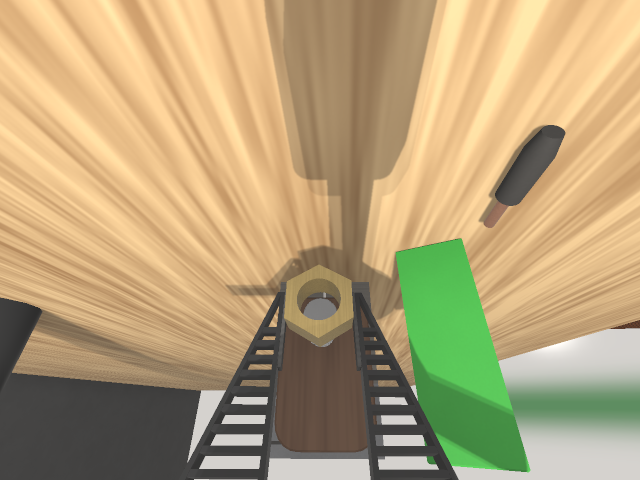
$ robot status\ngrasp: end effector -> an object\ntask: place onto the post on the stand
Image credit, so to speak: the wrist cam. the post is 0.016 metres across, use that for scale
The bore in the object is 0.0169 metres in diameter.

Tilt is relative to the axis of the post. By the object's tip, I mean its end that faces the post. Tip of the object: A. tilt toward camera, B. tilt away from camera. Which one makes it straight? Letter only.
B
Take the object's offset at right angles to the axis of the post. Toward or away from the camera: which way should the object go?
Away from the camera
